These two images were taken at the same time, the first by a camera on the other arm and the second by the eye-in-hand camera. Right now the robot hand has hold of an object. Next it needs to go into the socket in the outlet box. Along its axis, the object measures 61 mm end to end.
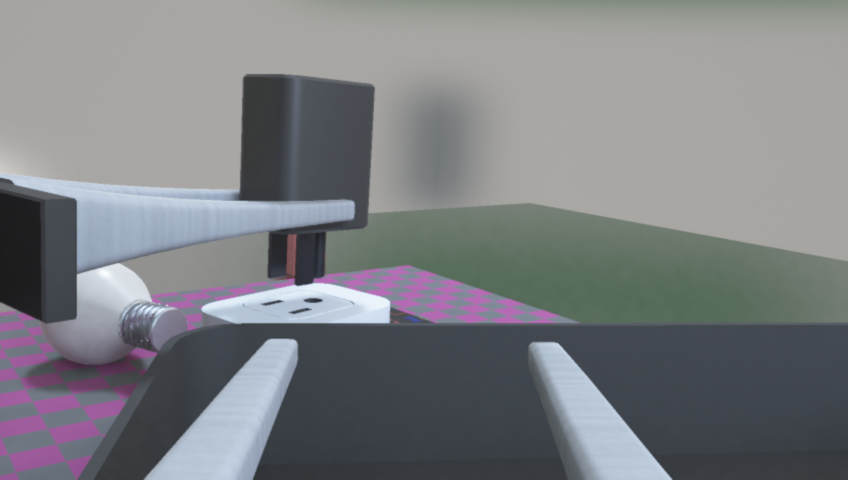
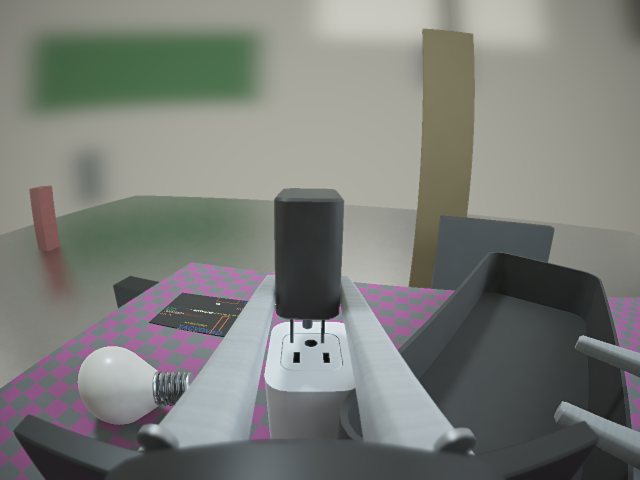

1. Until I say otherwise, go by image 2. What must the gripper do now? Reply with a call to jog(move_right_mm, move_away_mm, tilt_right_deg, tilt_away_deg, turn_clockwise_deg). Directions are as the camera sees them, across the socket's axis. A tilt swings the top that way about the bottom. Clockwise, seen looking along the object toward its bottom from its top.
jog(1.8, -3.1, 0, -2, -1)
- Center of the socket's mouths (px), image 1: [298, 303]
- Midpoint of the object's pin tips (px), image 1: [302, 279]
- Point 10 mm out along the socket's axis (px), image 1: [299, 272]
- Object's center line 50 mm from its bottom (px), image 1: [309, 117]
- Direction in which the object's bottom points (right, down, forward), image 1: [-0.06, 0.99, 0.15]
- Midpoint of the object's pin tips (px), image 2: [307, 333]
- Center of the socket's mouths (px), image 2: [311, 350]
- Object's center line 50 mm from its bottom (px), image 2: [308, 221]
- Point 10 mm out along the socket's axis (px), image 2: [311, 331]
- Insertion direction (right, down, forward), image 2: [-0.02, 0.96, 0.27]
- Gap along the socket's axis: 6.9 mm
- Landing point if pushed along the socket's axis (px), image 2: [307, 346]
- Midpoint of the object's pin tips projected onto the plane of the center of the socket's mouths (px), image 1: [302, 300]
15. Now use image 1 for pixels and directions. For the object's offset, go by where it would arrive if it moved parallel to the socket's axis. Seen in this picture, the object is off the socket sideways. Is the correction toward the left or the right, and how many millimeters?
Toward the left, 1.1 mm
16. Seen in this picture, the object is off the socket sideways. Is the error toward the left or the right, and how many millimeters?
Toward the right, 1.1 mm
